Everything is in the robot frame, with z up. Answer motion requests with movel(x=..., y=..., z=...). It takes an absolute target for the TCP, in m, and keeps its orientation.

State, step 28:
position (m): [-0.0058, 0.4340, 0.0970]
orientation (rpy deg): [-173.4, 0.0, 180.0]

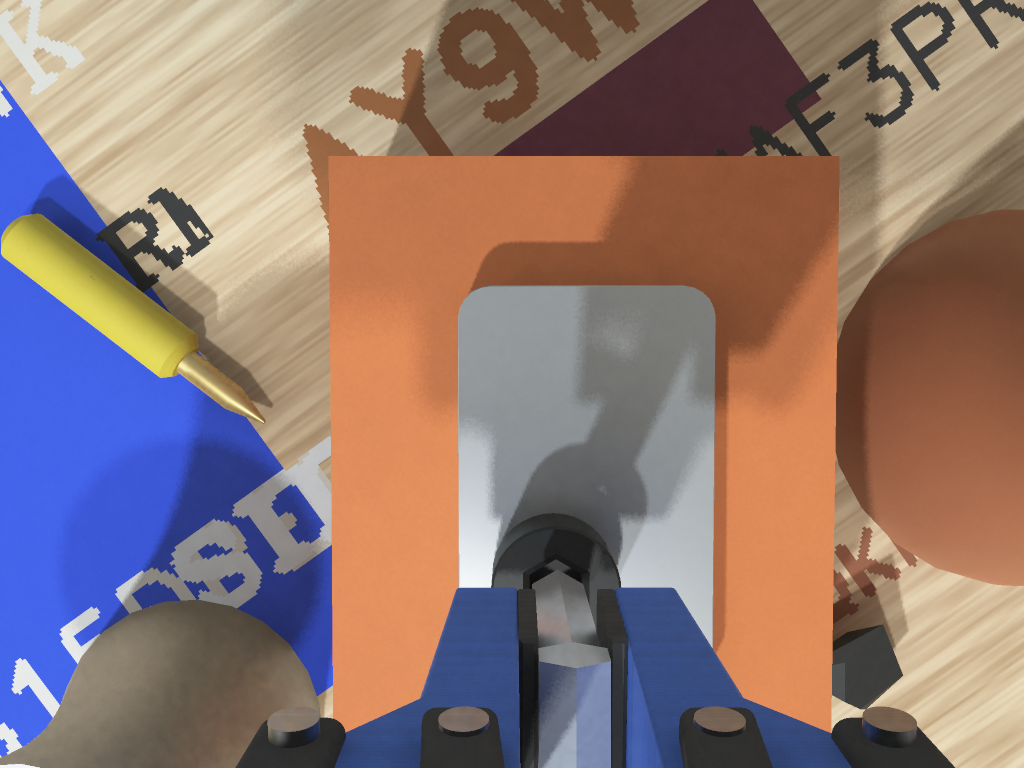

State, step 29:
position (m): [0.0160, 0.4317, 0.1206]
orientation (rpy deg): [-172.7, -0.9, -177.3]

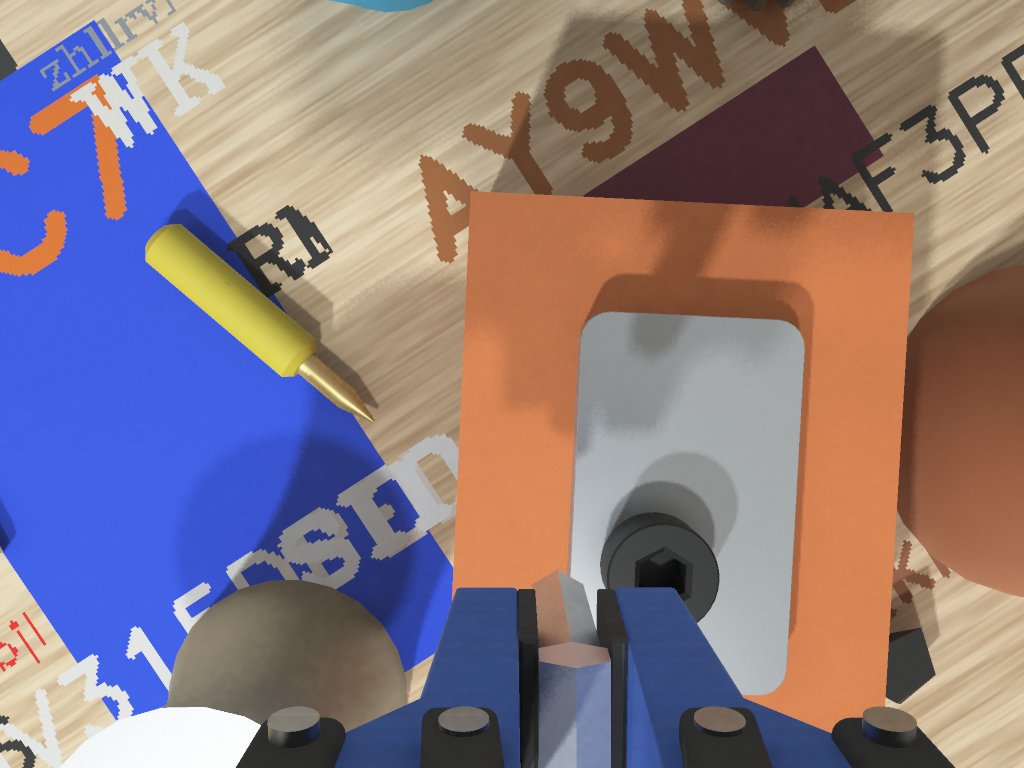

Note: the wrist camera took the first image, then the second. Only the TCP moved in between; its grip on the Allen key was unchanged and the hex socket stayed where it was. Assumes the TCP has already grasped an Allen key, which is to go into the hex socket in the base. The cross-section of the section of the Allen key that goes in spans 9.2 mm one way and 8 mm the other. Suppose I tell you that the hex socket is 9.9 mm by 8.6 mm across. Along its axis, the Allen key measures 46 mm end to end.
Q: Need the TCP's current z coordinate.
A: 0.1206 m

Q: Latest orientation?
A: [-172.7, -0.9, -177.3]

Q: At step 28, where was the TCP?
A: [-0.0058, 0.4340, 0.0970]

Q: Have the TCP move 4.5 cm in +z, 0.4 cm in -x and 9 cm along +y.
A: movel(x=0.0120, y=0.5217, z=0.1656)
